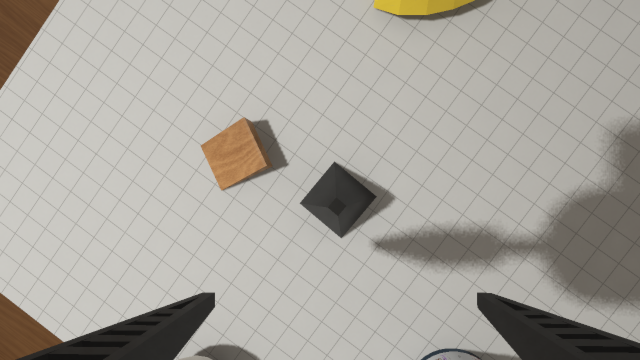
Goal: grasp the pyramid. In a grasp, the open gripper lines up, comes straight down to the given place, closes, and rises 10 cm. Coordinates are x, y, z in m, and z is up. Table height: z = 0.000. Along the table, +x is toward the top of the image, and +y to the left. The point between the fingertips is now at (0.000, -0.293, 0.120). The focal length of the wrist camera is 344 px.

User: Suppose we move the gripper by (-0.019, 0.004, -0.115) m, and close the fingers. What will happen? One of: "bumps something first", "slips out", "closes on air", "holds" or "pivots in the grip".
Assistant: closes on air

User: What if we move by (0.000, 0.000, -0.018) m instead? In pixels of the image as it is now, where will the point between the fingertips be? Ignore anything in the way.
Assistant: (342, 285)
